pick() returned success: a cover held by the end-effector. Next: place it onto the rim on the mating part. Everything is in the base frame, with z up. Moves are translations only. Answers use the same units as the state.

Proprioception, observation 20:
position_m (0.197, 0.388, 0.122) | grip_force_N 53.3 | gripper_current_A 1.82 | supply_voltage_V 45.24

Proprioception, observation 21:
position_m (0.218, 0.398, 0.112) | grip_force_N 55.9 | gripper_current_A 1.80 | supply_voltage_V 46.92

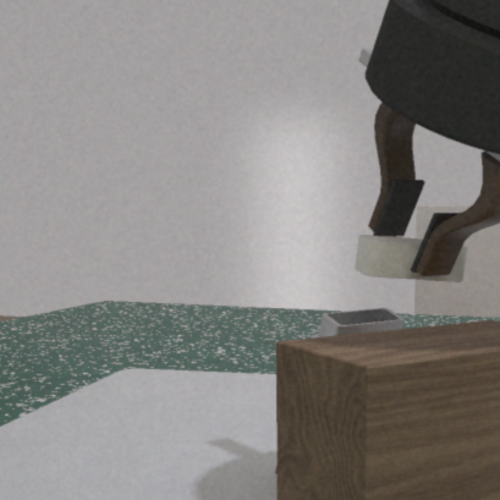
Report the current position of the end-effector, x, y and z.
(0.218, 0.398, 0.112)

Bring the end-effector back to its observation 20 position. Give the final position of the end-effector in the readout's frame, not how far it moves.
(0.197, 0.388, 0.122)

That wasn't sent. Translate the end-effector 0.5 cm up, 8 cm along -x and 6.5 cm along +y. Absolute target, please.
(0.138, 0.463, 0.117)
